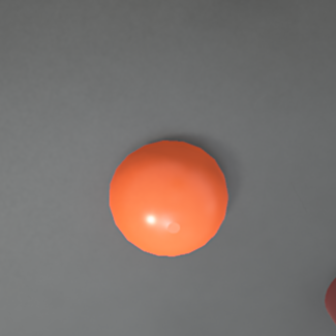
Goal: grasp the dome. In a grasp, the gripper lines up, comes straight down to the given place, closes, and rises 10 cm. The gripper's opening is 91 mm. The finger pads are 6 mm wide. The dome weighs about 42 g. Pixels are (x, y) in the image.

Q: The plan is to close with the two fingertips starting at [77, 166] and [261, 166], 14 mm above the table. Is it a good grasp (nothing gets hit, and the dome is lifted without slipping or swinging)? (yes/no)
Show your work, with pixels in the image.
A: Way in: clear.
The fingers overlap it by 11 mm from their tips.
They meet a corner or a slope.
That's too steep for friction to hold.
Answer: no
